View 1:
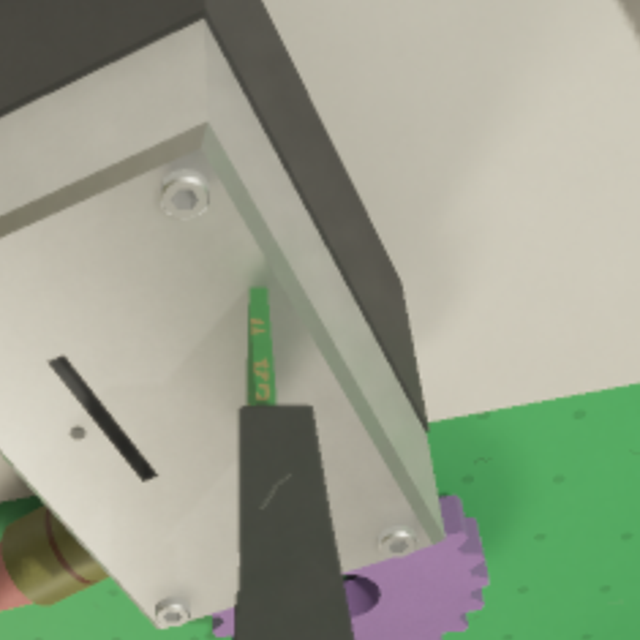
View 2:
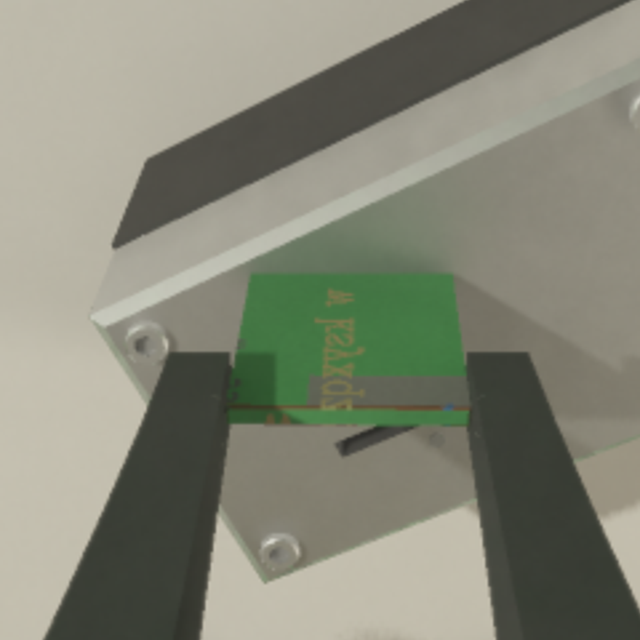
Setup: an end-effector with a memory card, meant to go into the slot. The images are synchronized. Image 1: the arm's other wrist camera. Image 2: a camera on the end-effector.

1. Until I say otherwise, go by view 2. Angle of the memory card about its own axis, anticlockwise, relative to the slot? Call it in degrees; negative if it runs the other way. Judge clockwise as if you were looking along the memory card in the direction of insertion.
-26

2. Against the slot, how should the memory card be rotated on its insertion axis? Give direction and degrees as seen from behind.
Anticlockwise 26°

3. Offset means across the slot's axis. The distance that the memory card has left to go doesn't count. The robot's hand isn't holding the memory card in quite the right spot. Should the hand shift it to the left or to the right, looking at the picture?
It should shift it to the right.

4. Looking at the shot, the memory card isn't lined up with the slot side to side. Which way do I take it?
Right

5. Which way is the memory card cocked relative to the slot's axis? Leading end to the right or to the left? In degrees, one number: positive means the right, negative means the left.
1

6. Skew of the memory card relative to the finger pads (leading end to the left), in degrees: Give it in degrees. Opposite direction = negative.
-1

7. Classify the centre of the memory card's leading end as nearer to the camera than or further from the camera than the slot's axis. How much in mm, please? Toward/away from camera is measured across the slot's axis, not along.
nearer, 19 mm

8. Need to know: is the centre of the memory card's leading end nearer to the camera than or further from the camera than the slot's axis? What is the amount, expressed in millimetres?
nearer, 19 mm
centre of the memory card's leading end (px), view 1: (255, 365)
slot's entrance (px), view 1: (105, 421)
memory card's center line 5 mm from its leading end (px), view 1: (257, 393)
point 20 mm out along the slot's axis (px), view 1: (100, 543)
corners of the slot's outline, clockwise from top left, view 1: (46, 361), (64, 354), (159, 476), (142, 482)
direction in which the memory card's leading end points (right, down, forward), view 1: [0.00, -0.75, 0.66]
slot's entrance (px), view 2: (424, 415)
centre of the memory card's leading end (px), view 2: (351, 280)
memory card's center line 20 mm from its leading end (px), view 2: (349, 359)
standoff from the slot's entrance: 0 mm
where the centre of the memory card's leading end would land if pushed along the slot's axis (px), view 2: (351, 279)
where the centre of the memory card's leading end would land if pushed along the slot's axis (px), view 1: (255, 363)
